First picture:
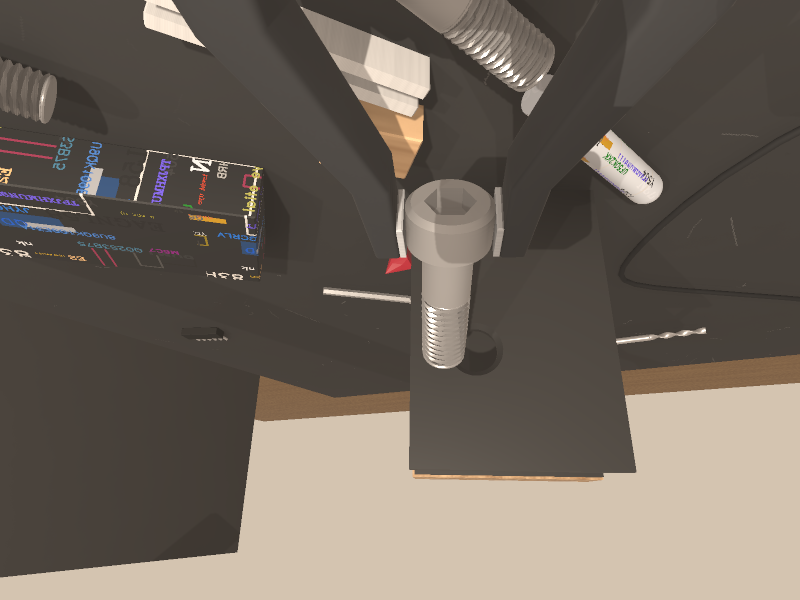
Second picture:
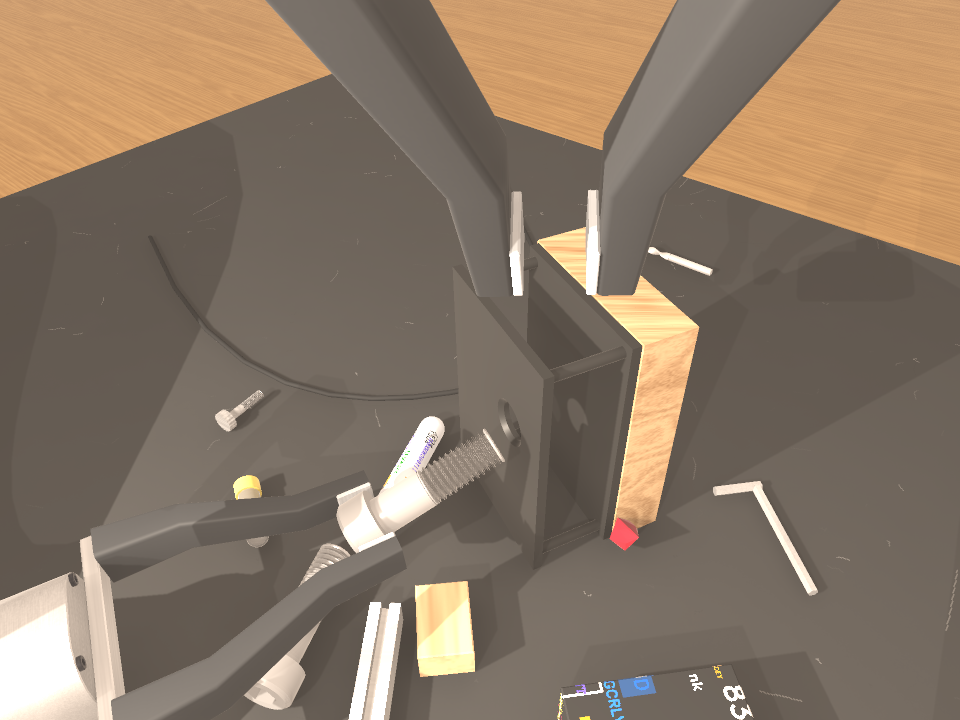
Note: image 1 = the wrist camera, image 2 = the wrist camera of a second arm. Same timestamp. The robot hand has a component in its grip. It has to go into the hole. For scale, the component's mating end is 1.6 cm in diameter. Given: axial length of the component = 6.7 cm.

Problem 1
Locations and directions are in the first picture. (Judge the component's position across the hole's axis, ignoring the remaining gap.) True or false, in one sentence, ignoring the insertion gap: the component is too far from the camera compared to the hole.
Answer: False, it is not too far from the camera.
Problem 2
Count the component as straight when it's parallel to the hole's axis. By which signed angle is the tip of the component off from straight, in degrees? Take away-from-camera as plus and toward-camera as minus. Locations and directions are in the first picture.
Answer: -22°
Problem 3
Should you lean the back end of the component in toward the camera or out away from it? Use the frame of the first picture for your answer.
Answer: toward
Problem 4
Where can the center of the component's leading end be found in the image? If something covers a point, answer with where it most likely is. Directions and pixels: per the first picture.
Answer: [443, 352]
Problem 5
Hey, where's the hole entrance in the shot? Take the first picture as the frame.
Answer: [475, 348]
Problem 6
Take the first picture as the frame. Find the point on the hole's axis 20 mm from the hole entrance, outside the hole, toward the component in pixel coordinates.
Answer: [479, 332]
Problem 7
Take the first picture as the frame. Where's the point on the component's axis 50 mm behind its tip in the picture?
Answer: [448, 248]
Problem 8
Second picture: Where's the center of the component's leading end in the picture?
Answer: [495, 444]
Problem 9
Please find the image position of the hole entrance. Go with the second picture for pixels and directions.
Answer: [509, 422]
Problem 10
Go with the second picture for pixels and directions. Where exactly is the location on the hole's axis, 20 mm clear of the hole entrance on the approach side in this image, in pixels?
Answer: [465, 438]
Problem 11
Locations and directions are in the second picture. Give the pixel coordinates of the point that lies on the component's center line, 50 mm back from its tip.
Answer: [388, 512]
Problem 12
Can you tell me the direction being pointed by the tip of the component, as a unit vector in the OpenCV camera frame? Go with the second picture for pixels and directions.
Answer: [0.85, -0.53, 0.03]
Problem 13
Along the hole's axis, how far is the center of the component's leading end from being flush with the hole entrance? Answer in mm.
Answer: 12.7 mm
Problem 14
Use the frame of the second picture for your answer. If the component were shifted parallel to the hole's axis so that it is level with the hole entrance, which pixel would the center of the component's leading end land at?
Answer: [523, 434]
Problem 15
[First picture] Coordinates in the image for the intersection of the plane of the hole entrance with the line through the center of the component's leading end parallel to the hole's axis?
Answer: [443, 361]
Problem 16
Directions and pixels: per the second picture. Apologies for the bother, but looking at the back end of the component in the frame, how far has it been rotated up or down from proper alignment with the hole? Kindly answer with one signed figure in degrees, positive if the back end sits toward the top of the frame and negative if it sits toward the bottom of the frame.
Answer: -12°
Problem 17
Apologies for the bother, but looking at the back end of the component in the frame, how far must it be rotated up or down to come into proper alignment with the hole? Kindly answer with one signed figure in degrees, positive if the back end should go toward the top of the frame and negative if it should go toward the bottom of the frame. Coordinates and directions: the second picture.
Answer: +12°
